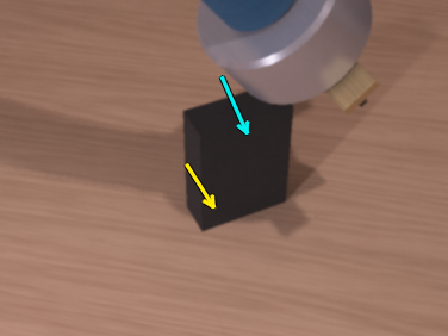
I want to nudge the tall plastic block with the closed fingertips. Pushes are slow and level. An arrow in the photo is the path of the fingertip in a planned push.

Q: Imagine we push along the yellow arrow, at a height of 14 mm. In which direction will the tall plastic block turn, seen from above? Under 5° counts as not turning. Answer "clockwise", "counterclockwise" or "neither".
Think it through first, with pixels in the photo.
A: The push goes from (187, 165) to (213, 206).
In the photo, it goes mostly down.
The center of mass is at (237, 159). Projected to the push's height, it's at (236, 191).
The push's line passes left of the center of mass.
Pushing down, left of the center of mass, turns it counterclockwise.
Answer: counterclockwise
